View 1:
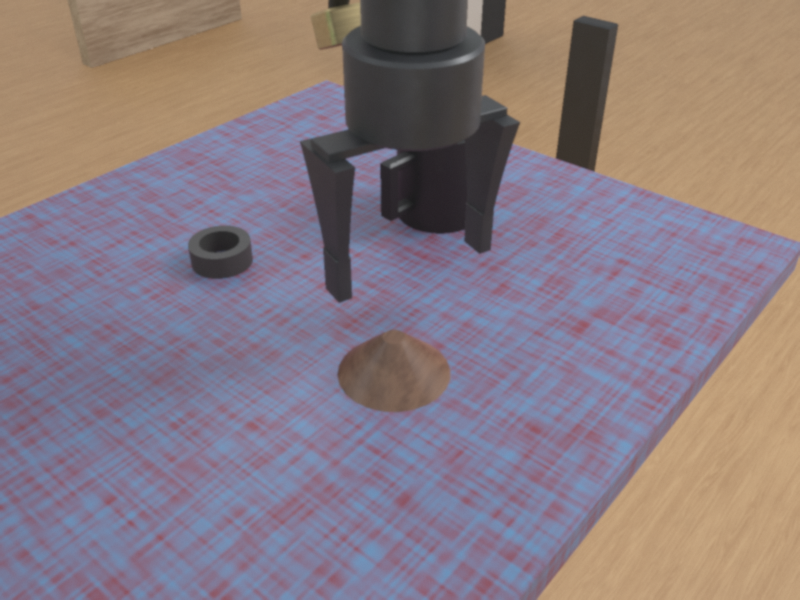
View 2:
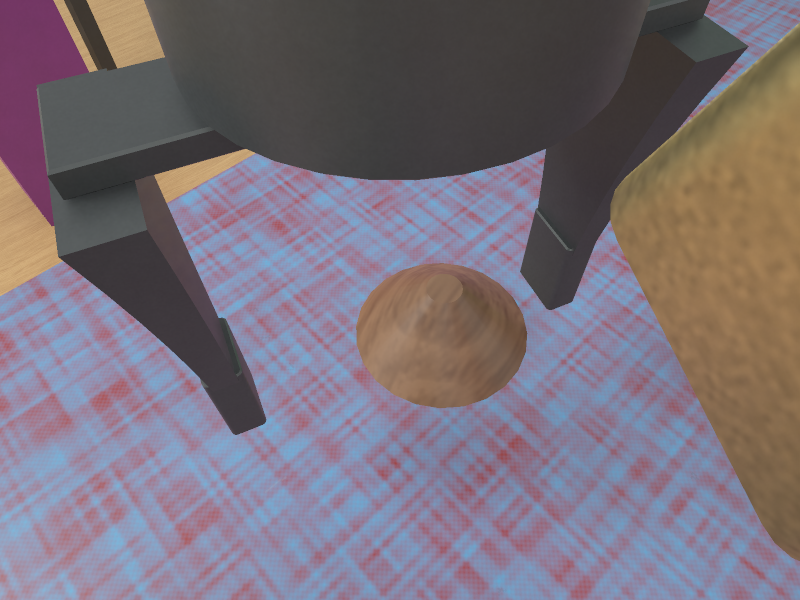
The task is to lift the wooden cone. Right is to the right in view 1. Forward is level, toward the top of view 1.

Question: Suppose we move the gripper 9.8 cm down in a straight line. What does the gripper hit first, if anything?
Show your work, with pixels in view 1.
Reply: Path of the gripper's tip: [410, 268] to [409, 376]
Height above the table: 5.6 cm to -4.2 cm
After 4.8 cm, a finger hits the wooden cone at [354, 353].
Answer: The wooden cone
